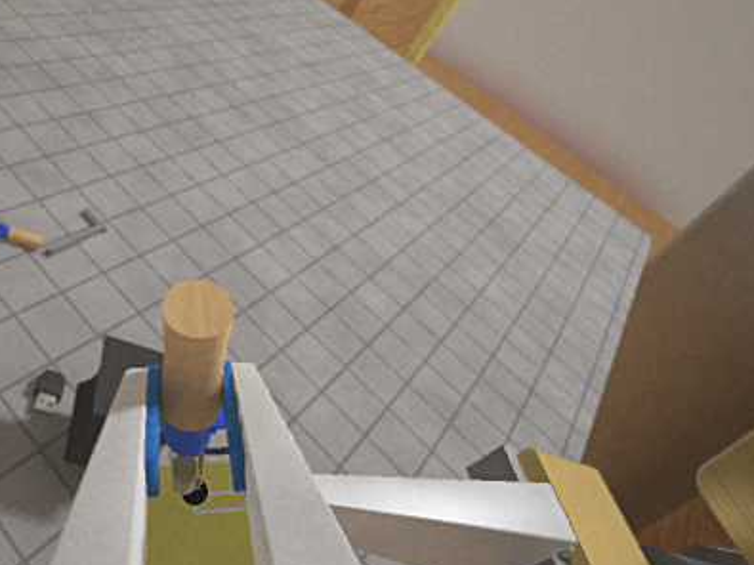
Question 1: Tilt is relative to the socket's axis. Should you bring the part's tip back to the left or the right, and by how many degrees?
The right, 4°
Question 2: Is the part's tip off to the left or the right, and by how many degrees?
The left, 4°
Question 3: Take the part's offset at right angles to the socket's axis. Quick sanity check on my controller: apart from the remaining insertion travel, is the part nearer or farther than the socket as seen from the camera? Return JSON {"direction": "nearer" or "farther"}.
{"direction": "nearer"}
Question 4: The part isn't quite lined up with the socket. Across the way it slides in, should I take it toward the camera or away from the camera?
away
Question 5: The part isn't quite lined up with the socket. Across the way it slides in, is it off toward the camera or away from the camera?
toward
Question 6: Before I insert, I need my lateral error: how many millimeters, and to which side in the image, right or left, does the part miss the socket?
2.2 mm, left
